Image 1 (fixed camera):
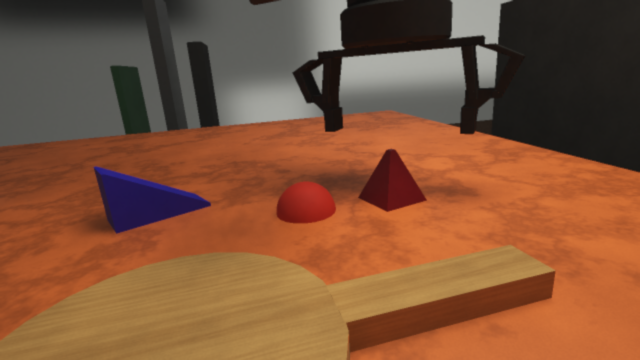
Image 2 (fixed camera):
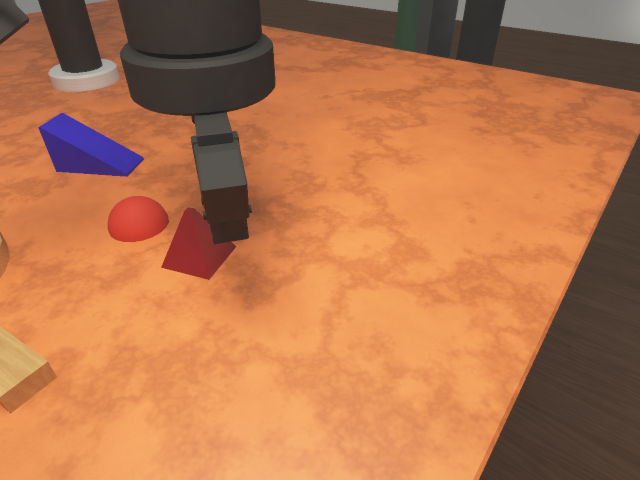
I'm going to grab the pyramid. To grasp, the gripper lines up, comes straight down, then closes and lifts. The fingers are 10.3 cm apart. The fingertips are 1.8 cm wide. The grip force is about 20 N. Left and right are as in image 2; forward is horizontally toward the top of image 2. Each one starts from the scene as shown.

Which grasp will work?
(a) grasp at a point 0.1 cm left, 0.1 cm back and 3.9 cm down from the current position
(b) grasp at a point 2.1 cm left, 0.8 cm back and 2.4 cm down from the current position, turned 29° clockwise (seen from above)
(b)

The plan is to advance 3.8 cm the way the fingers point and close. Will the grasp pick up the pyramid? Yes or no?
No

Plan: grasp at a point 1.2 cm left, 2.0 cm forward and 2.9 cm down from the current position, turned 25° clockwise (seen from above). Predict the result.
It's held firmly, and lifts cleanly.

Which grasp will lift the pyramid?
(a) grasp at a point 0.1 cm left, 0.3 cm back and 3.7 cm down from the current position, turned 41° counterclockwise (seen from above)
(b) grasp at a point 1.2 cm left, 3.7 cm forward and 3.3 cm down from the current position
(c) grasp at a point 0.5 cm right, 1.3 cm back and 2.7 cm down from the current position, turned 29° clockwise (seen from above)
(a)

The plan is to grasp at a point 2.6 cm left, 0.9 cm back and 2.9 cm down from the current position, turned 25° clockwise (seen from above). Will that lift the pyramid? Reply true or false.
true

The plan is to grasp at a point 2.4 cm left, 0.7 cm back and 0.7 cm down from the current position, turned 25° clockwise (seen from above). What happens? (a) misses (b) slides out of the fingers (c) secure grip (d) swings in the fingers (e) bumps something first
a

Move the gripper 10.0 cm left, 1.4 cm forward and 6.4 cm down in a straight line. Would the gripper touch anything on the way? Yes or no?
Yes

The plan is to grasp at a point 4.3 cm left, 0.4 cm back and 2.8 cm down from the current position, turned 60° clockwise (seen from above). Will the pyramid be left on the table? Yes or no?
Yes

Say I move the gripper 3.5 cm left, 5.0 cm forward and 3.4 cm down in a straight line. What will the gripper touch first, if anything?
The pyramid

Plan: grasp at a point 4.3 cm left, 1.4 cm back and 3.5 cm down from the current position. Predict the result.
A finger hits the dome on the way in.
